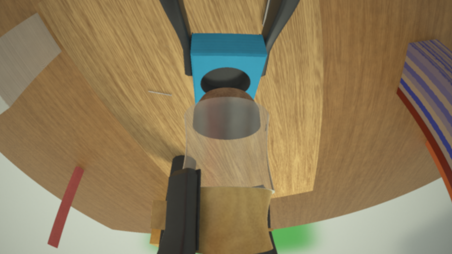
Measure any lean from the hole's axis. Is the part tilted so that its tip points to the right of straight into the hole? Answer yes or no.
yes
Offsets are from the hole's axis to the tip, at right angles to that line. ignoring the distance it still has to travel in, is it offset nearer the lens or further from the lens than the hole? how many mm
nearer the lens, 16 mm
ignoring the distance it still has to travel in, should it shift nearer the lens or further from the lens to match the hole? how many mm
further from the lens, 16 mm
